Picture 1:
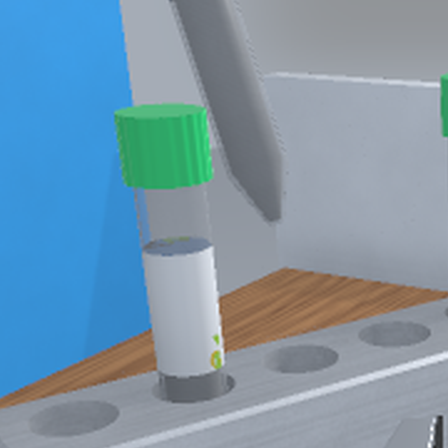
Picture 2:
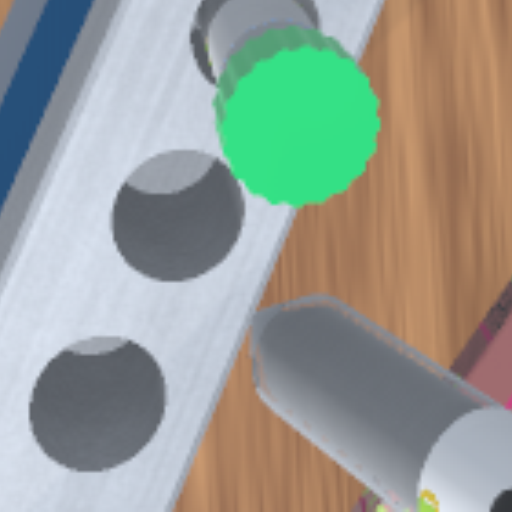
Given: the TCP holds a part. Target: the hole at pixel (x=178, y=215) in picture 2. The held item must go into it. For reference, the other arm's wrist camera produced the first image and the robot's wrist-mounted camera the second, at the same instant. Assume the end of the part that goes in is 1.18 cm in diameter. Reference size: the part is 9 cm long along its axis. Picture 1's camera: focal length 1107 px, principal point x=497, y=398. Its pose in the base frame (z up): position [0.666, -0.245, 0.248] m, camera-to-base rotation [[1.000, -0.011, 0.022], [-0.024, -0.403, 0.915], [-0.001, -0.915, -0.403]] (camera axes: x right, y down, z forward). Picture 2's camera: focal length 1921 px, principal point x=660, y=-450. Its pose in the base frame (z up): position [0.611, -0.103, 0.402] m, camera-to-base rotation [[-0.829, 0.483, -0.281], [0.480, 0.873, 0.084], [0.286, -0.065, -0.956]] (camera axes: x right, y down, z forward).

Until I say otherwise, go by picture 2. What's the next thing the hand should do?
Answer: Tilt the part's tail end 18° to the left and 7° toward the viewer, pivoting on its tip. Shift the part 6 mm to the left and 7 mm toward the viewer. Then push it straight in.
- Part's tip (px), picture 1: x=276, y=224
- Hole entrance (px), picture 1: x=300, y=358
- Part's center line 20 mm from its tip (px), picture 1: x=242, y=121
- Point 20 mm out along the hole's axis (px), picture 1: x=292, y=259
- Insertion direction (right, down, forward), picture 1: [0.00, 0.92, 0.40]
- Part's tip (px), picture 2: x=262, y=322
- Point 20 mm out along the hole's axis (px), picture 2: x=187, y=265
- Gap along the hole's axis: 25 mm
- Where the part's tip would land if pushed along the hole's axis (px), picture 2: x=244, y=255
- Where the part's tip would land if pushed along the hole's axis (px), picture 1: x=286, y=343
